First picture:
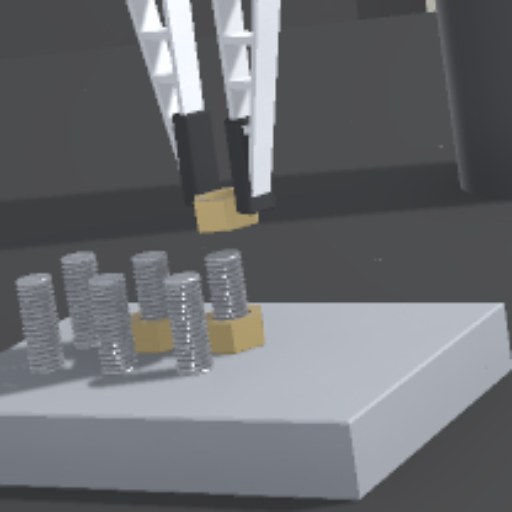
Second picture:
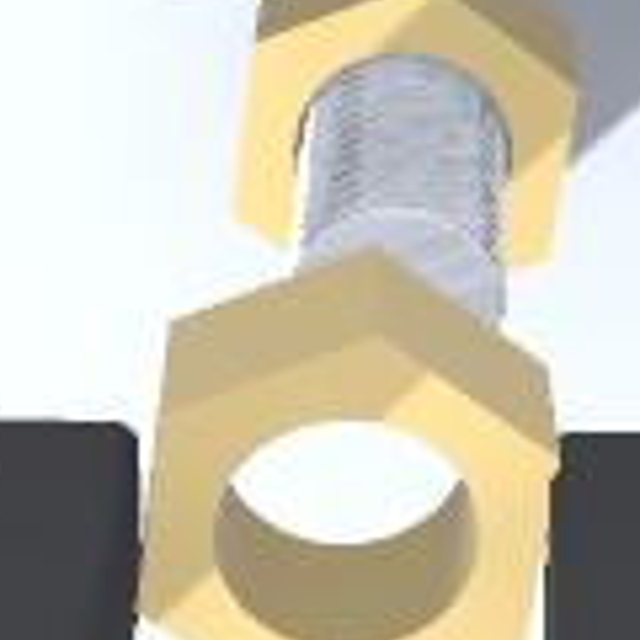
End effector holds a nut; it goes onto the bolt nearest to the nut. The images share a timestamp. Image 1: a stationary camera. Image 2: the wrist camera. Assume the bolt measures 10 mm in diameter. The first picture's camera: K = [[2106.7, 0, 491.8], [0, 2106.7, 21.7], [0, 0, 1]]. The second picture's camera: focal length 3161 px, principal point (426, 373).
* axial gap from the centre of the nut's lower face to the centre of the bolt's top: 7.9 mm
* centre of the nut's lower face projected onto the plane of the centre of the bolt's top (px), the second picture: (350, 350)
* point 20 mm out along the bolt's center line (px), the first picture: (211, 182)
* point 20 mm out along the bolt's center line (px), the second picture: (383, 536)
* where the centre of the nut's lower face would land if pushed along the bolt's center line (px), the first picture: (233, 252)
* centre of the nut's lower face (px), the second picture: (344, 435)

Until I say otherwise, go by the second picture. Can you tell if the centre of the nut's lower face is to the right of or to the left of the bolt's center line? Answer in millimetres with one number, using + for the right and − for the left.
-1.8
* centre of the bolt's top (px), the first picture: (222, 254)
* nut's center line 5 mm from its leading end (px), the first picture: (226, 206)
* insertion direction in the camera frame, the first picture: [0.12, 0.98, 0.14]
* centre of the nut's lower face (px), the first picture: (229, 224)
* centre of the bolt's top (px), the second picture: (395, 306)

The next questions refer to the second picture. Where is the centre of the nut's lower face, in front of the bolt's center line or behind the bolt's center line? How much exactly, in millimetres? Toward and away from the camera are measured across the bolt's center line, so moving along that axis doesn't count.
behind, 2.4 mm

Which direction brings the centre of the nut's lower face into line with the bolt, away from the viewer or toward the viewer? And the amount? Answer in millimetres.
toward, 2.4 mm
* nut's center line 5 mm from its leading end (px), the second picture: (345, 494)

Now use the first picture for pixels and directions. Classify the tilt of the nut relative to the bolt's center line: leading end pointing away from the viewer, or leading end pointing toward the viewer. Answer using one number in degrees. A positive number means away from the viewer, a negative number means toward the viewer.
-2.2
